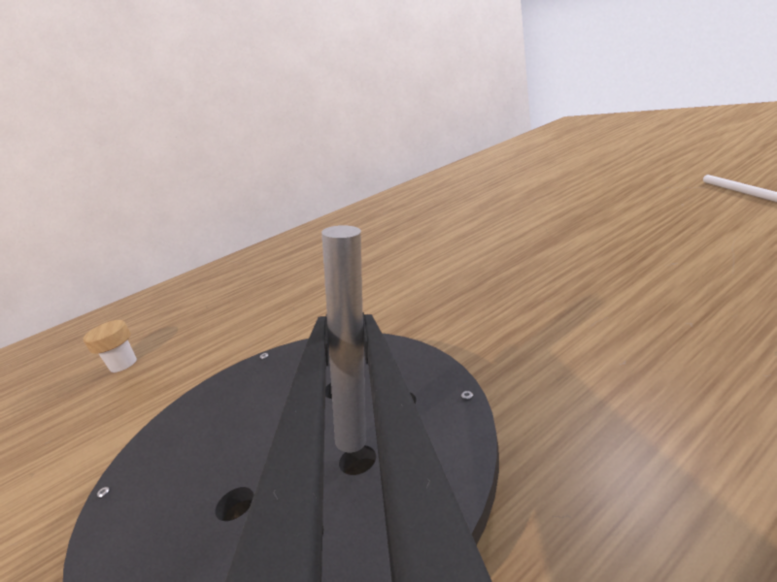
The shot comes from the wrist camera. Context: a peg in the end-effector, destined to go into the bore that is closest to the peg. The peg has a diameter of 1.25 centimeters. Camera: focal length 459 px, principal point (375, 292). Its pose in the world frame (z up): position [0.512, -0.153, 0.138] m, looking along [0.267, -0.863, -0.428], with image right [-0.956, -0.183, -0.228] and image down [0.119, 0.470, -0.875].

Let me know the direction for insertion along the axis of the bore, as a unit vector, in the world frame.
[0.00, 0.00, -1.00]
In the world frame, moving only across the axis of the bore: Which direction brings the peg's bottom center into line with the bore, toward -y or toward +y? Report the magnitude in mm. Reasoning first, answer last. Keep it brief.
Move to the right ≈ 0.2 mm, along [-0.89, -0.45, 0.00]
Move away from the viewer ≈ -3.1 mm, along [0.45, -0.89, 0.00]
y: 0.2 × -0.45 + -3.1 × -0.89 = 2.7 mm
Final answer: +y, 2.7 mm
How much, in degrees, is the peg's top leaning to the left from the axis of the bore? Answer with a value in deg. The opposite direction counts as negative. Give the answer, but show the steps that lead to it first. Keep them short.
Bottom at (350, 440)
50 mm back along its center line: (345, 333)
If it were straight, that would be at (315, 337)
The difference has a component of 30.0 px to the right
At about 2.84 px/mm, that's 30.0 / 2.84 = 10.6 mm
Its top leans asin(10.6 / 50) = 12° that way, so its bottom points to the left
Final answer: -12
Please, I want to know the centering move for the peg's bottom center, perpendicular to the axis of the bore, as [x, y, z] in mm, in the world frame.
[-1.6, 2.7, 0.0]
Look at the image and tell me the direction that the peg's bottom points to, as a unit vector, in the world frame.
[0.21, 0.04, -0.98]
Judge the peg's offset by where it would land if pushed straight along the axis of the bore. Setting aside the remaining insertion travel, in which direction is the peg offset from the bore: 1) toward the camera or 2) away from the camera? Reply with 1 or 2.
2
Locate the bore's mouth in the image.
(357, 459)
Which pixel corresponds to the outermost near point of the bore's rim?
(362, 473)
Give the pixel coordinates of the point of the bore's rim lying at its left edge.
(339, 466)
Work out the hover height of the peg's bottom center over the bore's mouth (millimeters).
7.7 mm
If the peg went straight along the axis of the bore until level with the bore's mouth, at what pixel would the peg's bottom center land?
(355, 454)
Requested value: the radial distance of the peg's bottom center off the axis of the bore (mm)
3.1 mm
